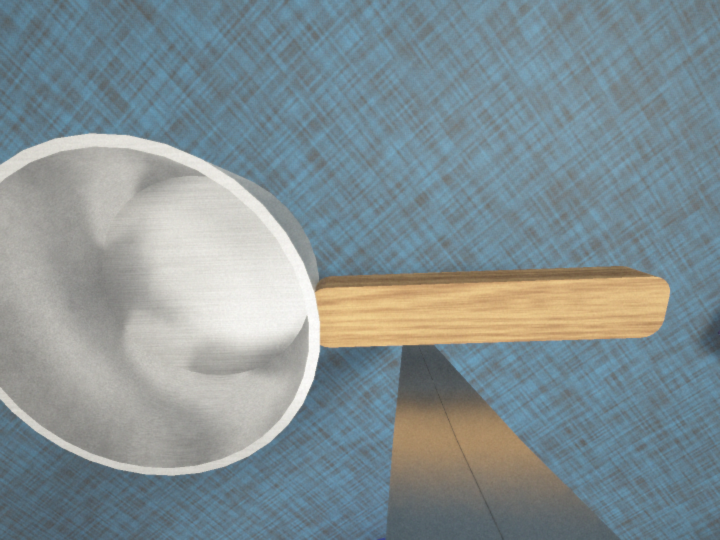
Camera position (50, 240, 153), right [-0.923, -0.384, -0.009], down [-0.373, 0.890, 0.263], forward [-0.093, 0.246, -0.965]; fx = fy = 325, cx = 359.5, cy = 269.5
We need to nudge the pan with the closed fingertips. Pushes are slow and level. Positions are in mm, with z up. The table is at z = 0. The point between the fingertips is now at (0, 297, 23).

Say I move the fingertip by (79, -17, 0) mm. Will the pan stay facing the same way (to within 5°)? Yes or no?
No

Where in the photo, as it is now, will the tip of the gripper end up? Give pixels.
(258, 247)

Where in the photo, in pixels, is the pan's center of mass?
(209, 295)

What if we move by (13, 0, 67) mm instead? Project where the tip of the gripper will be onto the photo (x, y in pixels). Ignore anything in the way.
(411, 470)

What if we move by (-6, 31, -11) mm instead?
(397, 393)
